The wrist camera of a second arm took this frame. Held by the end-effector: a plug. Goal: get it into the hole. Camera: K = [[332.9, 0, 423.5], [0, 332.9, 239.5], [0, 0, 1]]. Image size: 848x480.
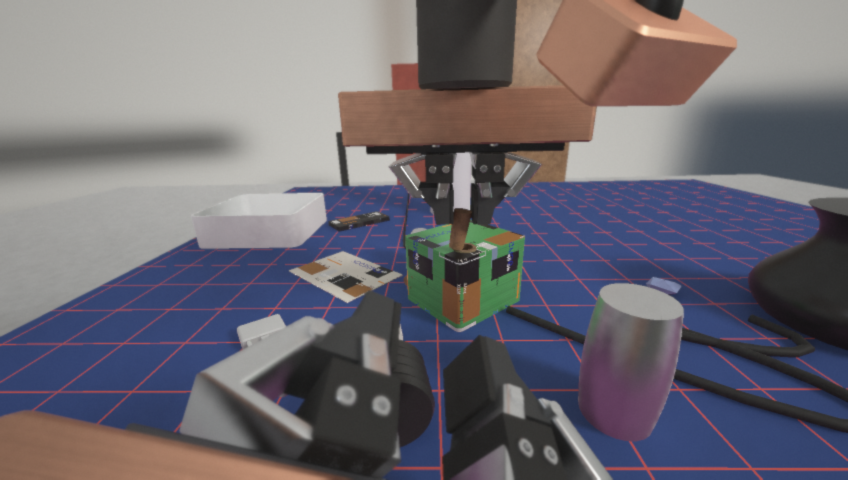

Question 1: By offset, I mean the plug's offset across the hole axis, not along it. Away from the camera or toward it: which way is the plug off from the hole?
toward
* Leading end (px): [455, 246]
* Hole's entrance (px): [464, 246]
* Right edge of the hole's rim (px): [472, 246]
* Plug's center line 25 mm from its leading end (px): [462, 213]
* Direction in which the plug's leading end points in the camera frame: [-0.14, 0.91, 0.38]
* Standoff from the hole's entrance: 2.0 mm
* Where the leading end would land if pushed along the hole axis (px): [455, 249]
